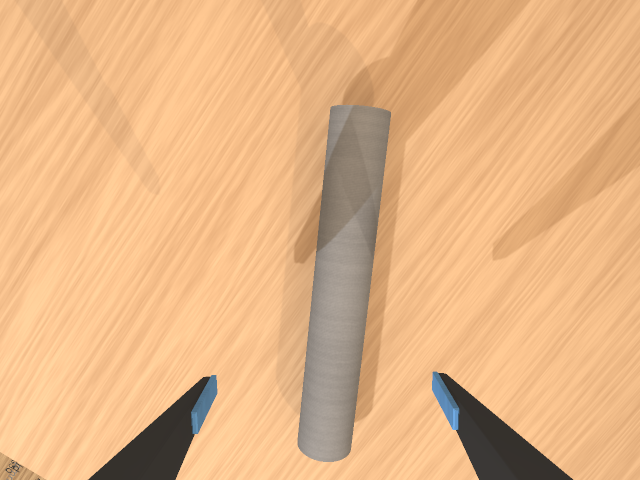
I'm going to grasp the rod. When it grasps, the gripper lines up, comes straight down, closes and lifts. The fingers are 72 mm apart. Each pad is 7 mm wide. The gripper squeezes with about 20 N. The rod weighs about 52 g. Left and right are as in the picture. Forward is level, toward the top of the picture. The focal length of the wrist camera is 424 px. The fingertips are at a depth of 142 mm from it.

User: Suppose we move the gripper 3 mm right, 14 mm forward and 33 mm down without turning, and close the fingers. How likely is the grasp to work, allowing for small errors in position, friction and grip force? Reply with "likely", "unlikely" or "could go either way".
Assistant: likely

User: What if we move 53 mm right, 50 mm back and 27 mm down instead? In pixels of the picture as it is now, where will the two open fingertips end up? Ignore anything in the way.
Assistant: [363, 467] and [537, 464]

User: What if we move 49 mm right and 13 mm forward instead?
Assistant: [363, 347] and [581, 343]
